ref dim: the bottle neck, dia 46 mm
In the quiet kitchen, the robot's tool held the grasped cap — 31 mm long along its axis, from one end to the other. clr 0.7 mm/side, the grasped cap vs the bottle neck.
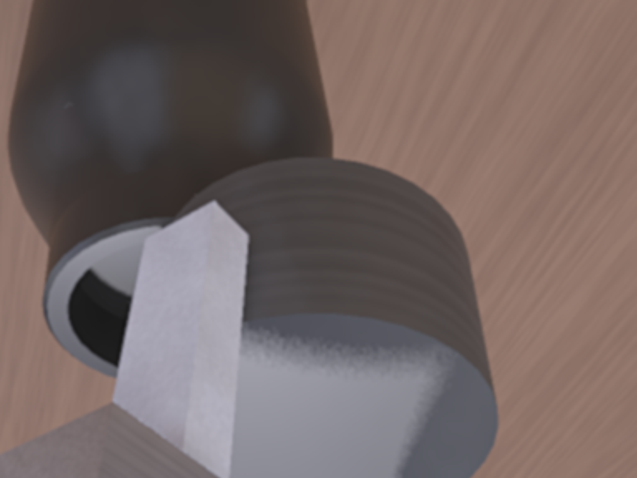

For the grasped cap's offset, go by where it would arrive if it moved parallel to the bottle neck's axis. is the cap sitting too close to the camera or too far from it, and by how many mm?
too close to the camera, 13.1 mm
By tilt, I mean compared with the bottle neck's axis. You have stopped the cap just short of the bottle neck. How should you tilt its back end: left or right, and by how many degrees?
Right, 6°
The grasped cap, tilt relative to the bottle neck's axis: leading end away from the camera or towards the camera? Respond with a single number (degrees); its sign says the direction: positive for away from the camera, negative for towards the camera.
3
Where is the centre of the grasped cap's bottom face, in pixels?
[314, 281]
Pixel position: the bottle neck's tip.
[177, 314]
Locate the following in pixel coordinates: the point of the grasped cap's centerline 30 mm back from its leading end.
[315, 432]
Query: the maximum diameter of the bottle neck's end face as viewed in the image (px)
252 px
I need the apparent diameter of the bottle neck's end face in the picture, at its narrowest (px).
161 px
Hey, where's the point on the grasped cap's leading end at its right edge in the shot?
[467, 282]
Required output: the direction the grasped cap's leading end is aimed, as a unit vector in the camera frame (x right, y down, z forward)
[-0.03, -0.71, 0.70]
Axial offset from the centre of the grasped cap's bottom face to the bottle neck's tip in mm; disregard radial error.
6.3 mm
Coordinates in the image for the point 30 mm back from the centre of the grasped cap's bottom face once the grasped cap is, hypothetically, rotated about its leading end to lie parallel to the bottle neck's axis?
[338, 437]
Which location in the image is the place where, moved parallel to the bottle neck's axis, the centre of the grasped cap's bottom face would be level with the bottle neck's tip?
[310, 254]
